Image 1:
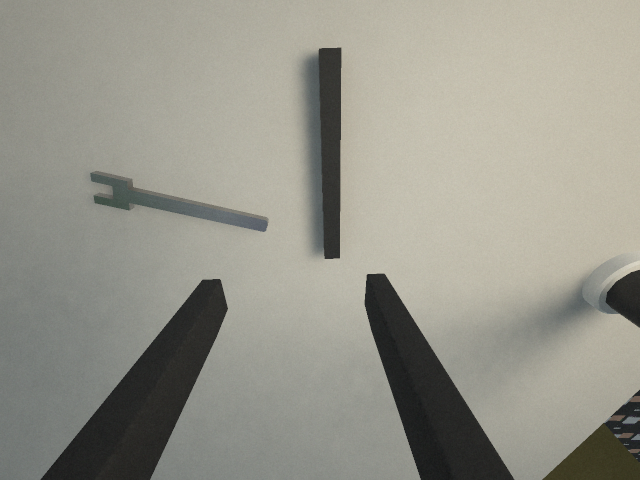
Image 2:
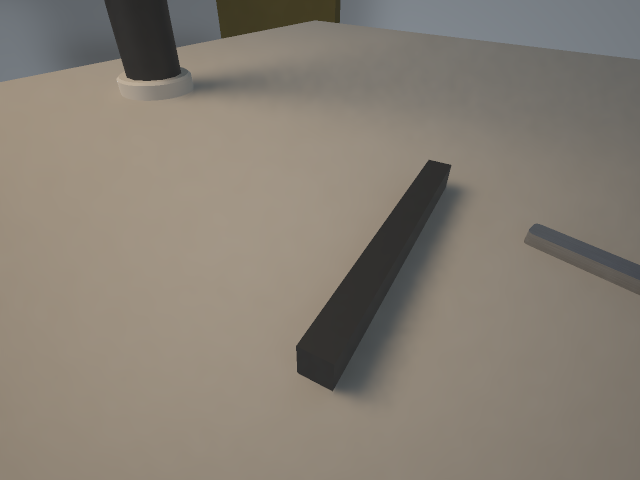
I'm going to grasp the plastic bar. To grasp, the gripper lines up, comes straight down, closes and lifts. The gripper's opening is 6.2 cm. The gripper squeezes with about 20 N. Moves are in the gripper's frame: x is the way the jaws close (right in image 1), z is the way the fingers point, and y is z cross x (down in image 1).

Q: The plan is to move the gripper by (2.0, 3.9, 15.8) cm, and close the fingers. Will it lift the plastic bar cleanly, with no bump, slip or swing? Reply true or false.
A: false

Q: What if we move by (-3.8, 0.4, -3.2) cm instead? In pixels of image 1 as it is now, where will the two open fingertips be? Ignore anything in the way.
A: (85, 372) and (270, 365)

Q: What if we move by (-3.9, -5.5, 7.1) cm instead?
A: (174, 141) and (282, 138)

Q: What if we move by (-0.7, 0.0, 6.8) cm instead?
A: (244, 227) and (336, 224)

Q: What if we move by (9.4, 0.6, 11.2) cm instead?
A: (378, 207) and (452, 205)

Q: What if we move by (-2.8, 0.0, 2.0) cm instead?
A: (180, 271) and (303, 267)

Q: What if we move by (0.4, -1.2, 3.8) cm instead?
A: (247, 231) and (361, 228)

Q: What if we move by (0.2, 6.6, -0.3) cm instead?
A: (249, 392) and (361, 387)

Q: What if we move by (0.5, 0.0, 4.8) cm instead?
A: (256, 241) and (359, 238)
